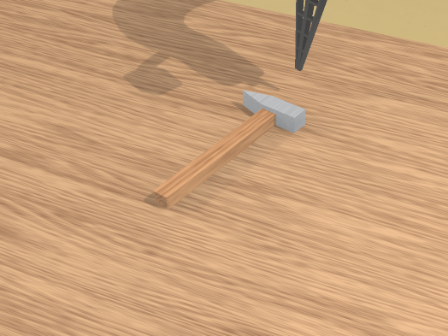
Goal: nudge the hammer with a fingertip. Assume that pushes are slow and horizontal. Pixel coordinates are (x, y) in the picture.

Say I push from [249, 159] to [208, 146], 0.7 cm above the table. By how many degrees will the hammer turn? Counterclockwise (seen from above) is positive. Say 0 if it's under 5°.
-21

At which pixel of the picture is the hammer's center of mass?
[269, 116]

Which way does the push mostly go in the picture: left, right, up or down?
left
